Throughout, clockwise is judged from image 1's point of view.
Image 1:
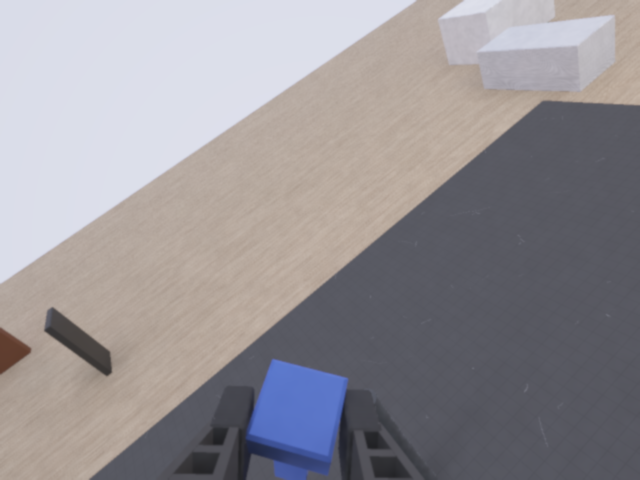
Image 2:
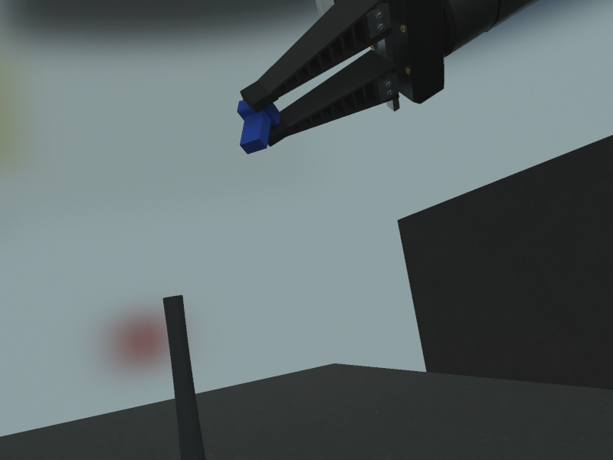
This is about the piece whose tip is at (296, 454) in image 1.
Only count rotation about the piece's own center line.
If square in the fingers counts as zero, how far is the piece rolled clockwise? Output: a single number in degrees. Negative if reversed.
13.4
